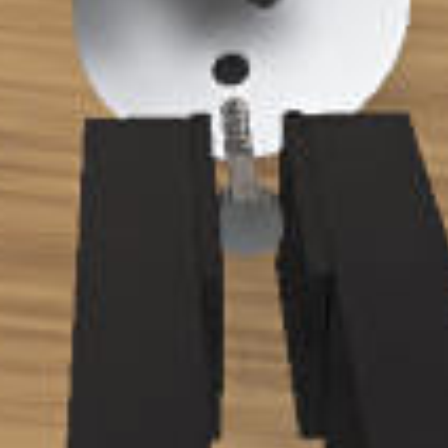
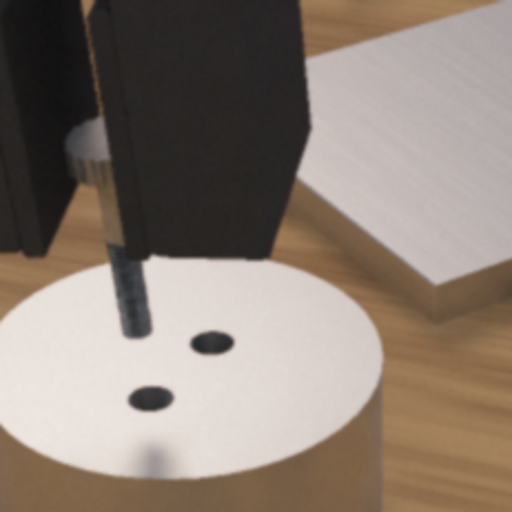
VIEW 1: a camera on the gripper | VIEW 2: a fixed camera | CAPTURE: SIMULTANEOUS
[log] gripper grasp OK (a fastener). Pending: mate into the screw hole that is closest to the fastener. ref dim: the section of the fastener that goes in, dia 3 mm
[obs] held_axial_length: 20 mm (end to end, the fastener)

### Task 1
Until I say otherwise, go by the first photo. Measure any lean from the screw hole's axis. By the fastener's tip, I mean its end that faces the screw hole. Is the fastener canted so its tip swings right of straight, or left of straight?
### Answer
Right
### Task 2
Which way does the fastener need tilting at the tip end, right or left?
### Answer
Left
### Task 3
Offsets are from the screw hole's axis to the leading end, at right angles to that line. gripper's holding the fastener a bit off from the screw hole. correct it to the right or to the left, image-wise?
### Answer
to the right
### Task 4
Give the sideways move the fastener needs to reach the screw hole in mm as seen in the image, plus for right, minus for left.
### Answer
+0.7 mm
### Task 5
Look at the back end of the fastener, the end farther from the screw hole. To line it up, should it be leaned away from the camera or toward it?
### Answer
Toward it
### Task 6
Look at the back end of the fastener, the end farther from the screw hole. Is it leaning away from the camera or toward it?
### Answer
Away
